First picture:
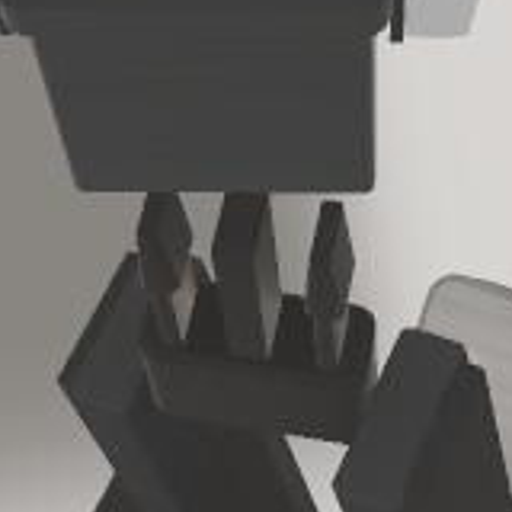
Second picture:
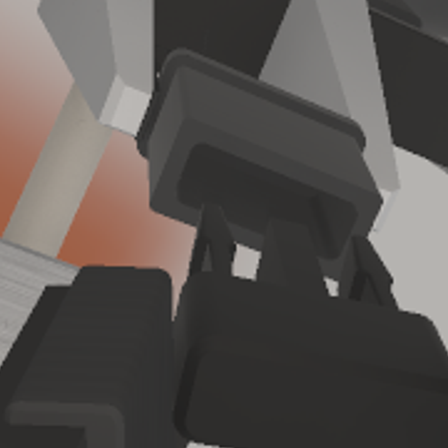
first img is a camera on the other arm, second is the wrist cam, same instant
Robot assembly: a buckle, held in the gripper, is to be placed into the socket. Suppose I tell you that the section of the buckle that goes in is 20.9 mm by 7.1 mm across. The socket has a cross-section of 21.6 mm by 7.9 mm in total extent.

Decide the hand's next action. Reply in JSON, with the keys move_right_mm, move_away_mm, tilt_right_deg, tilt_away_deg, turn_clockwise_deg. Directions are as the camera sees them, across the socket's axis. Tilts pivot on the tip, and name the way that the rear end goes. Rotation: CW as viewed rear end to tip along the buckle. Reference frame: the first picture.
{"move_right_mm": 0.1, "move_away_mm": 0.0, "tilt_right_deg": 0, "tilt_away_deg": -1, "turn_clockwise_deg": 9}
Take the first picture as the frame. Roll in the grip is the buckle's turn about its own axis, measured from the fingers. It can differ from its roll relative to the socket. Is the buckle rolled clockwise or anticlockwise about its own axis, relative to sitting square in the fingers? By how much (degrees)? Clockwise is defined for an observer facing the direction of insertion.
Clockwise, 13°
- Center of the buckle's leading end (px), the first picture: [239, 219]
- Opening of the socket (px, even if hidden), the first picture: [227, 131]
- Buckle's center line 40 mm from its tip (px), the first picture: [264, 381]
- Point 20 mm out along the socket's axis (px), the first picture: [243, 236]
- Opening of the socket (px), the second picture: [267, 203]
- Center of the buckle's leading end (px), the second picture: [280, 250]
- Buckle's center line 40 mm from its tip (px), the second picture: [321, 402]
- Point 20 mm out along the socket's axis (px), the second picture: [282, 260]
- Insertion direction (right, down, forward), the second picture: [-0.16, -0.46, 0.88]
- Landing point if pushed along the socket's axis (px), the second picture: [268, 204]
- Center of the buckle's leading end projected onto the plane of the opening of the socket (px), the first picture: [226, 131]
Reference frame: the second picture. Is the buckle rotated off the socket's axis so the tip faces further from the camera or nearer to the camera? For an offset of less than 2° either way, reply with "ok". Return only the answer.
ok
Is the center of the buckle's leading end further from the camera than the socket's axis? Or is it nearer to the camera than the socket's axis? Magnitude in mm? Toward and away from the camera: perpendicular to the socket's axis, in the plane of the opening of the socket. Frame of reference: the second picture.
0 mm
